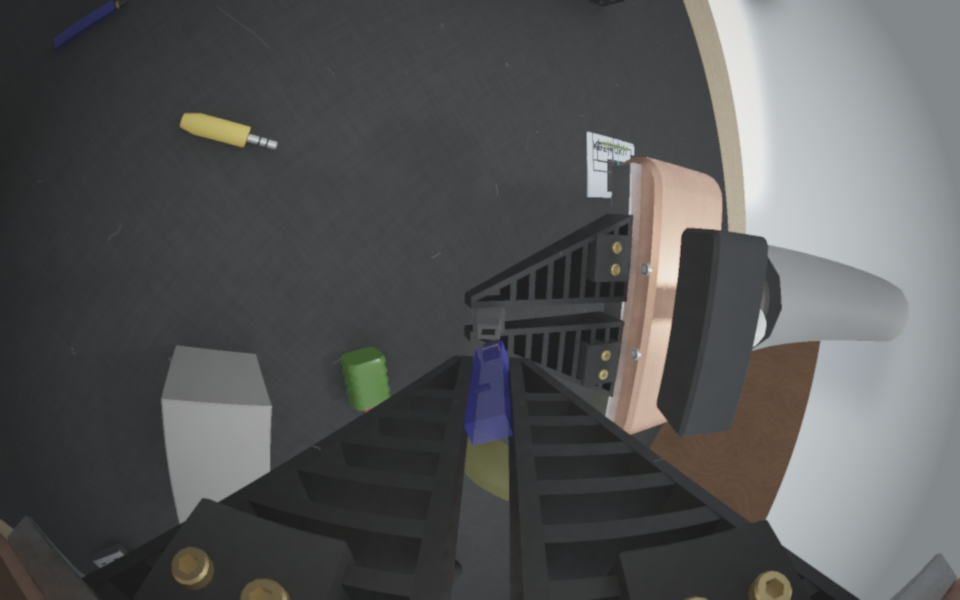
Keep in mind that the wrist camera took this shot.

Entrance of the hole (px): [488, 332]
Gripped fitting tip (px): [491, 342]
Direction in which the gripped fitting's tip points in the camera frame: [0.04, -0.22, 0.98]
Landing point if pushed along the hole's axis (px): [492, 321]

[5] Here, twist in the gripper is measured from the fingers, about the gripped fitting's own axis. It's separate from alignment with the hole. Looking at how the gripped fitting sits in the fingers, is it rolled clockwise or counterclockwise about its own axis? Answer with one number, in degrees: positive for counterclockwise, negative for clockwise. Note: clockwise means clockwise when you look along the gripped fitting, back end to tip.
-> 21

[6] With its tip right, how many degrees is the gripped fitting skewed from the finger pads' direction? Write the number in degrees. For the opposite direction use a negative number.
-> 0

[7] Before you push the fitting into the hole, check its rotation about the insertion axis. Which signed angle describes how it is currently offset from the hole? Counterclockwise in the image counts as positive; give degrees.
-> +21°

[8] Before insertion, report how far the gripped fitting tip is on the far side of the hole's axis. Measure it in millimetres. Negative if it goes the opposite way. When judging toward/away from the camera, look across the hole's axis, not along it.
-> -3.2

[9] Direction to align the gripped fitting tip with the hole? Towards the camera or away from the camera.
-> Away
